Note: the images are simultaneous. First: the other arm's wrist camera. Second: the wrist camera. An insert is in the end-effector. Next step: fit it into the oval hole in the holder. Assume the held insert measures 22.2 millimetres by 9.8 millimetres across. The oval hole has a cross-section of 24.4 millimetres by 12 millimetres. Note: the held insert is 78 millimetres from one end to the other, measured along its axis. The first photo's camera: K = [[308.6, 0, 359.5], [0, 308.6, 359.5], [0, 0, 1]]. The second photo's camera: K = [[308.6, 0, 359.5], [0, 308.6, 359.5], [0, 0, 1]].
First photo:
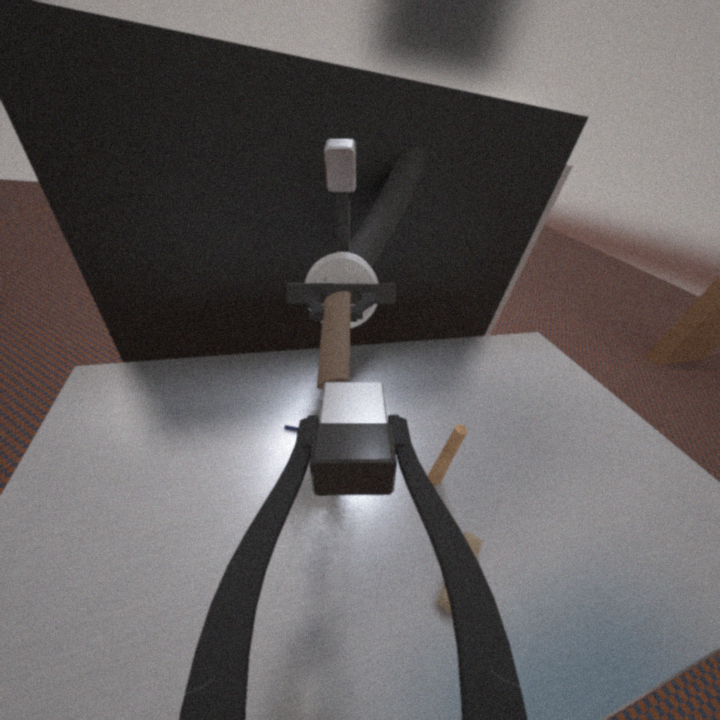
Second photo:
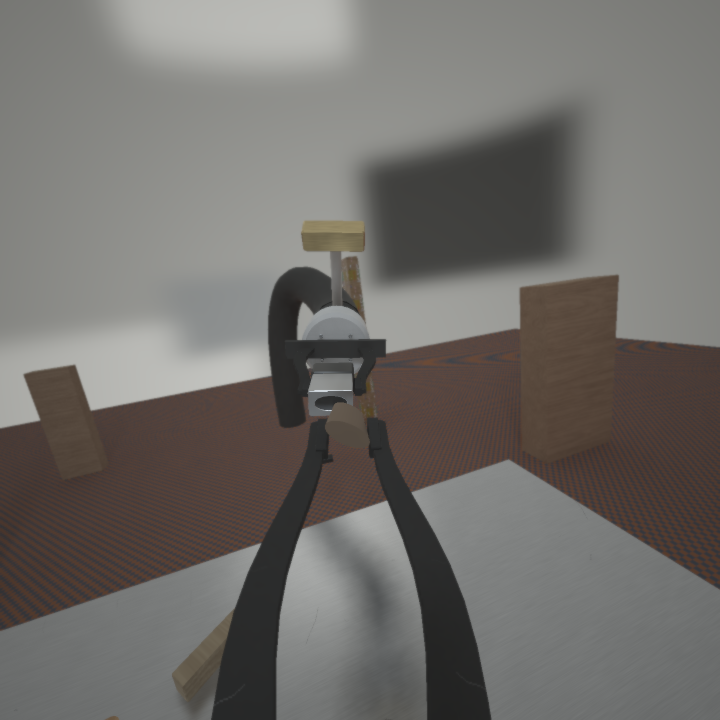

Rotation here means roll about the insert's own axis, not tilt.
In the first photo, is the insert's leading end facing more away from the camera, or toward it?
toward
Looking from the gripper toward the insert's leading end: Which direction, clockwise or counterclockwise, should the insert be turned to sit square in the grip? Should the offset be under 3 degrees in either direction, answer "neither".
counterclockwise
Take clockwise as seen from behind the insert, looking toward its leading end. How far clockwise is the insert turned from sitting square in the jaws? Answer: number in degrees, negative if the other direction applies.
25
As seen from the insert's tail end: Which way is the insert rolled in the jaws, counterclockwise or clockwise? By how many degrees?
clockwise, 25 degrees
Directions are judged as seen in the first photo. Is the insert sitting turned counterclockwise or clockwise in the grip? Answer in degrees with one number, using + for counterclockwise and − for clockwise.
25
